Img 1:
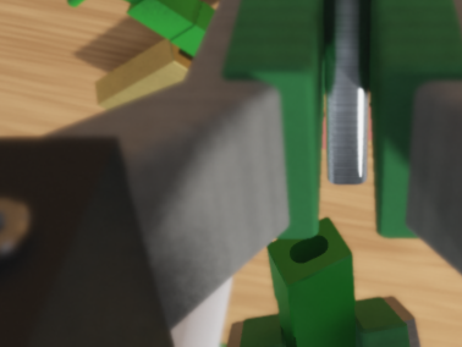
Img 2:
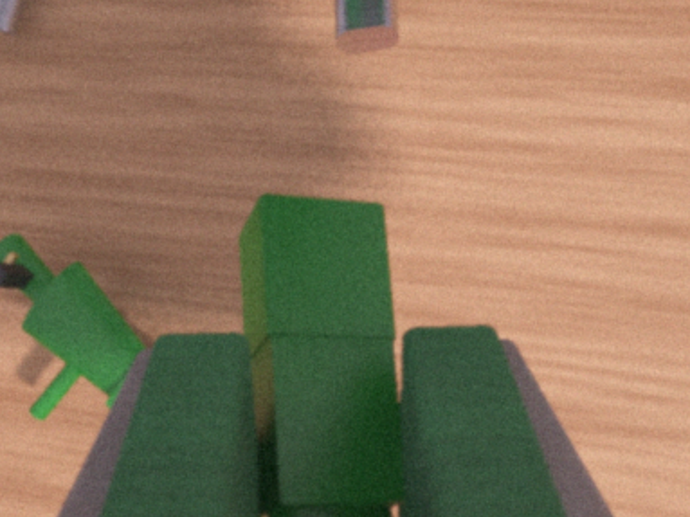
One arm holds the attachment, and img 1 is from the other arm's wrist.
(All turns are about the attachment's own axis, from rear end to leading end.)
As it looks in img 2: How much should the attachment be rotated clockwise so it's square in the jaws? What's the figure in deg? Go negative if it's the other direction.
-18
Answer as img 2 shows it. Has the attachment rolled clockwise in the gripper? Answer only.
Yes
